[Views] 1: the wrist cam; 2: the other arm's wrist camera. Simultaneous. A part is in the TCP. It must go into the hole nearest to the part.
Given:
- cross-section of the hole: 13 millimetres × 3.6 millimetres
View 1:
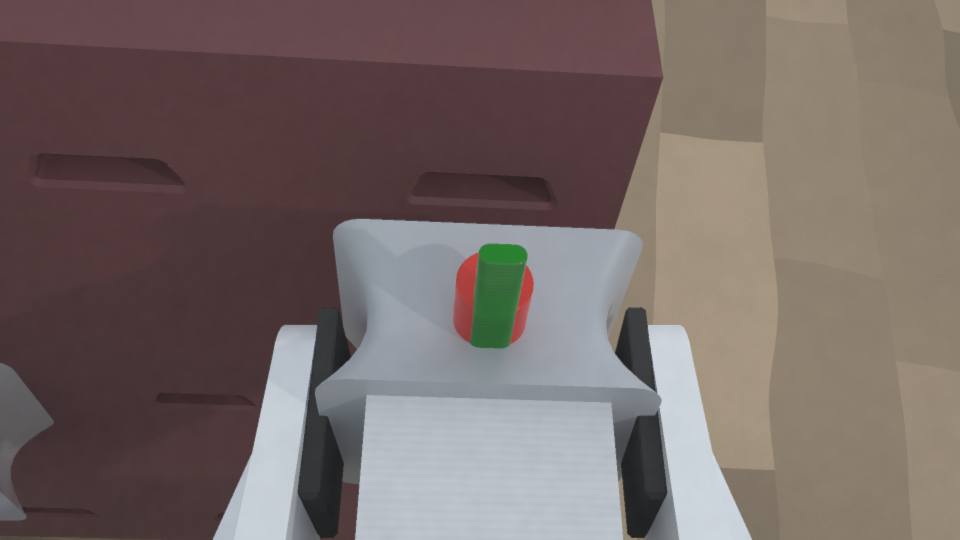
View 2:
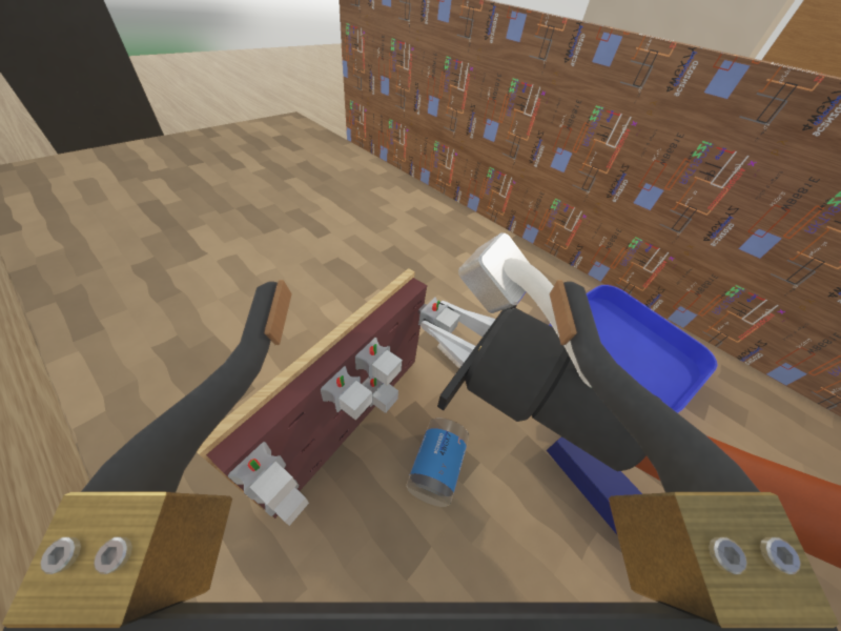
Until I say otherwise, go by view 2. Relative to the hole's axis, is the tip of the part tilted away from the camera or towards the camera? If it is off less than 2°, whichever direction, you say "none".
none
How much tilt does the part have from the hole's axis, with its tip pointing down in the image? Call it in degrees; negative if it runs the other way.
0
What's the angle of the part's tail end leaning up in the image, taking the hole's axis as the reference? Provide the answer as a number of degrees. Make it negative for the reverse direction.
0
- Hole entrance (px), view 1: (482, 191)
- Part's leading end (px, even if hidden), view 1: (482, 236)
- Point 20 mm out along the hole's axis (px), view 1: (481, 392)
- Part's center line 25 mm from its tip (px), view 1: (482, 518)
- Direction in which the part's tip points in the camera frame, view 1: [0.00, -0.83, 0.55]
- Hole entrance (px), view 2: (417, 305)
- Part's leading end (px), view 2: (421, 307)
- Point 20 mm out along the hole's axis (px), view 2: (435, 316)
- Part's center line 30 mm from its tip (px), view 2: (450, 324)
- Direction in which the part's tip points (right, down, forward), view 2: [-0.81, -0.49, 0.32]
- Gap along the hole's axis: 5 mm
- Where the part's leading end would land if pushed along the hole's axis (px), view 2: (417, 305)
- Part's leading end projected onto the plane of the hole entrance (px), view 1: (482, 191)
